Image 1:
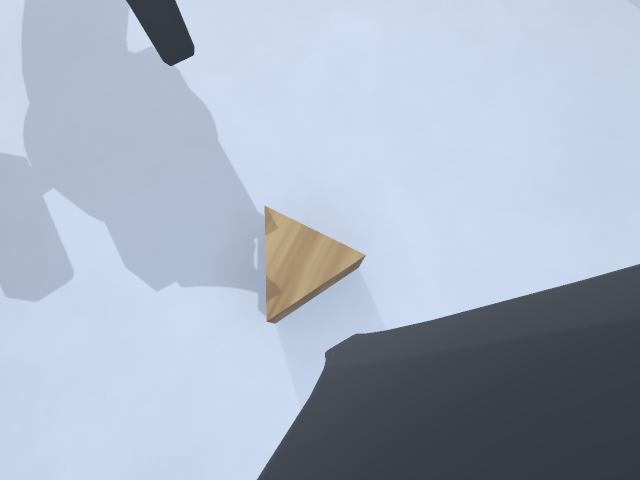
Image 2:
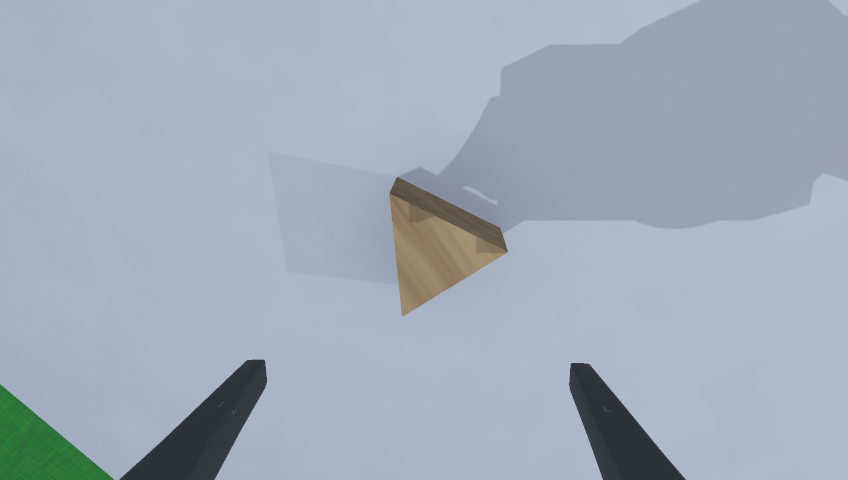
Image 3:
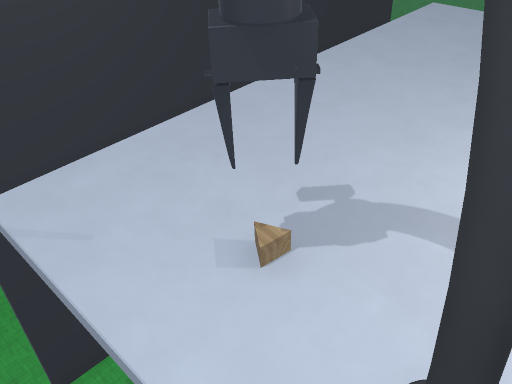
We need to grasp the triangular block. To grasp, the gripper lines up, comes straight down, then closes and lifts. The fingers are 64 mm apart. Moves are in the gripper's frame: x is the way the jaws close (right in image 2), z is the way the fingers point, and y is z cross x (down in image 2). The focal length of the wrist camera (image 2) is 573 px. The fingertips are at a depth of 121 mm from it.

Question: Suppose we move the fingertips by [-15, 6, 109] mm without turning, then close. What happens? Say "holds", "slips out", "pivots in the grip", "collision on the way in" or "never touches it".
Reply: collision on the way in

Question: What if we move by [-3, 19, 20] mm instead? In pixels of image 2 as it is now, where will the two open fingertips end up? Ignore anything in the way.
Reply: [284, 396] and [536, 400]

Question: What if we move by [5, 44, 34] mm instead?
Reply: [332, 447] and [553, 451]
